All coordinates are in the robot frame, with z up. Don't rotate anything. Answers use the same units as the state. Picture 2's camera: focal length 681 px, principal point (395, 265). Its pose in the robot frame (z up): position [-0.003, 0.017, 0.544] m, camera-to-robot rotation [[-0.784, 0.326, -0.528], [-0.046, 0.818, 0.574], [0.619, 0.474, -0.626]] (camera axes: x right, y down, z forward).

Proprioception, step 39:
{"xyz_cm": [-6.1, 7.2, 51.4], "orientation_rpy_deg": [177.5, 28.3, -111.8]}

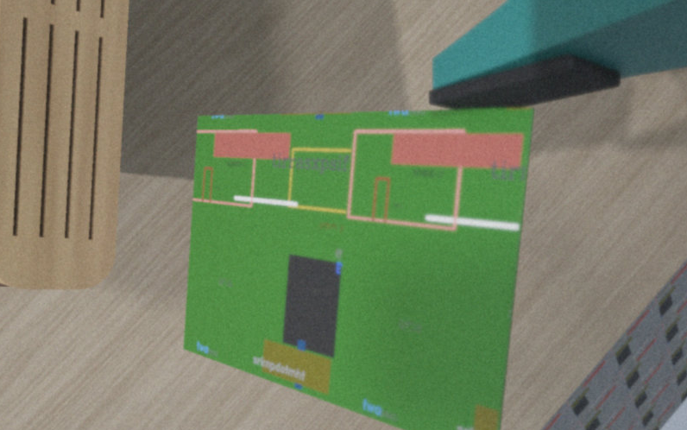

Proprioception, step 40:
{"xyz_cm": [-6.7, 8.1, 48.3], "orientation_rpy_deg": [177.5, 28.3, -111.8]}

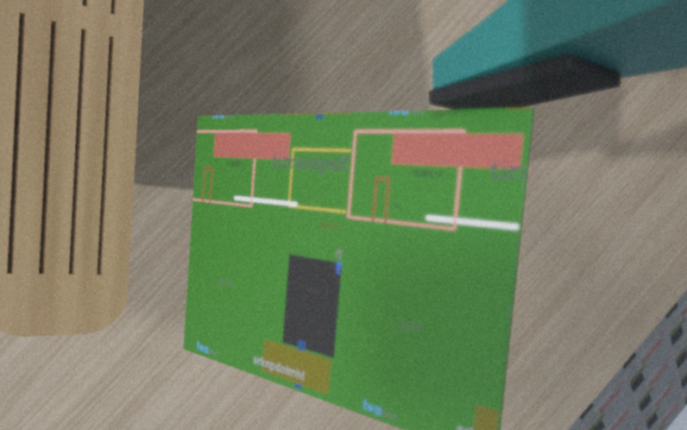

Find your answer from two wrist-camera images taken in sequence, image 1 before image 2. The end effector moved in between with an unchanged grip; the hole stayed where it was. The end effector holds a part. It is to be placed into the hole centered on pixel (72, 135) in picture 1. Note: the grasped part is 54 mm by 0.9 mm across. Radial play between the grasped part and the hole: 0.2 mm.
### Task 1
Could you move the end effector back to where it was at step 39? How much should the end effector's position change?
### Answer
[0.6, -0.9, 3.1]
